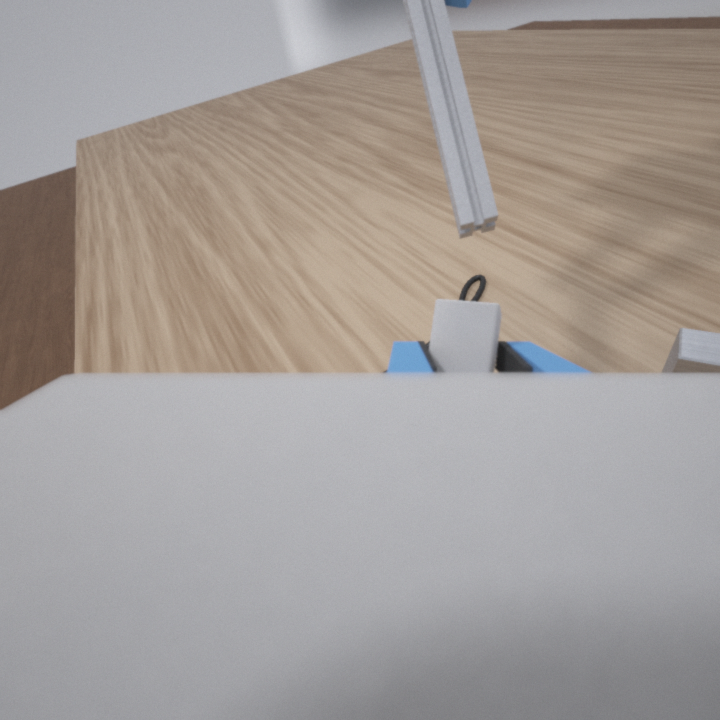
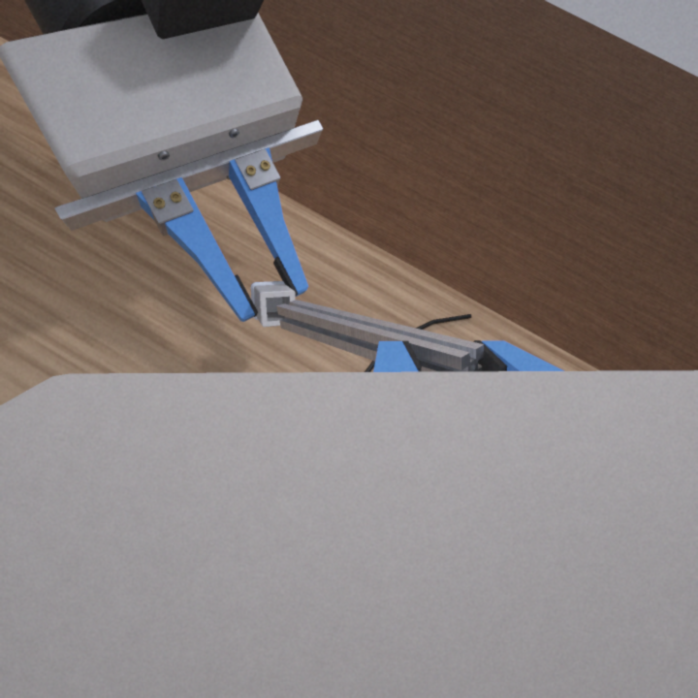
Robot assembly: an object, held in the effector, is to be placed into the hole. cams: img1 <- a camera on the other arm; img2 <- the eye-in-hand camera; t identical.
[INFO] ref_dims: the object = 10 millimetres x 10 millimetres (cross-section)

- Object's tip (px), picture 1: [478, 227]
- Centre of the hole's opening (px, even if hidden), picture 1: [469, 306]
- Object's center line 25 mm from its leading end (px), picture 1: [458, 146]
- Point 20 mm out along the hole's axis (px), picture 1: [479, 237]
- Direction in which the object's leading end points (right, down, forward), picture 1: [0.19, 0.97, -0.14]
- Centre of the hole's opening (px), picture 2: [278, 308]
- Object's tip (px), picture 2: [288, 313]
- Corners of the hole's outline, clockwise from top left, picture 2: [265, 297], [289, 296], [290, 319], [267, 321]
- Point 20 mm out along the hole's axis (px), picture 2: [286, 317]
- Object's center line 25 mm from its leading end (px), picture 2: [323, 323]
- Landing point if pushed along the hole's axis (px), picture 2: [279, 304]
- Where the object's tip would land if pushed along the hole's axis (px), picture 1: [467, 305]
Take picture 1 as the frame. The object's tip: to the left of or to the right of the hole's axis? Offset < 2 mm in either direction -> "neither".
neither
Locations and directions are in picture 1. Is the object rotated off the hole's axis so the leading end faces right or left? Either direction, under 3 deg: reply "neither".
Right
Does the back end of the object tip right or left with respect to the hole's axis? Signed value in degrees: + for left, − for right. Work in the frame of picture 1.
20.1
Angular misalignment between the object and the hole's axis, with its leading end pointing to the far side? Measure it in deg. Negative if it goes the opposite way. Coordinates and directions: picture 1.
-1.8
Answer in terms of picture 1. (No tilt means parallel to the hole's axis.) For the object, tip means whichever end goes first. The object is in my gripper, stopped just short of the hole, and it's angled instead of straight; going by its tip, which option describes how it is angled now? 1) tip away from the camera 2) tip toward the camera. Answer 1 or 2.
2
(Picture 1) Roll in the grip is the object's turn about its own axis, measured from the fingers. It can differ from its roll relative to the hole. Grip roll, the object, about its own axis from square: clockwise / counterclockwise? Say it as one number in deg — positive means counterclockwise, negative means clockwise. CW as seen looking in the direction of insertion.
9.4
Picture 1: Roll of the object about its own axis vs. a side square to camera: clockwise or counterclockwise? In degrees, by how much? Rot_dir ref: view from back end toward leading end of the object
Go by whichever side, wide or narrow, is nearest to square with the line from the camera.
9.1 deg counterclockwise
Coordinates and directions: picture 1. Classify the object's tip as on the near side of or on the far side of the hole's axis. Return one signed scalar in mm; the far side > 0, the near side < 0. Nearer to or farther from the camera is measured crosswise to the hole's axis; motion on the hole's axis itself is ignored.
-2.1
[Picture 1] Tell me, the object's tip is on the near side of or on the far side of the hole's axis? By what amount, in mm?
2.1 mm to the near side
